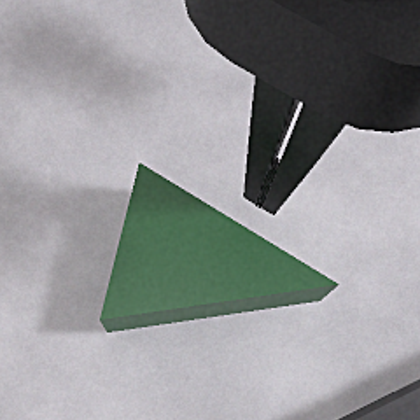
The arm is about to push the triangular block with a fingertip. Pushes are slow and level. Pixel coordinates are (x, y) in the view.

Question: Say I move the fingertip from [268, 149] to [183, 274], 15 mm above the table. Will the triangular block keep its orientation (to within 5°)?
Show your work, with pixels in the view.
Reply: In the view, it goes mostly down.
The center of mass is at [190, 264].
The push's line passes through the center of mass.
Pushing down, through the center of mass, slides it with almost no turn.
Answer: Yes.
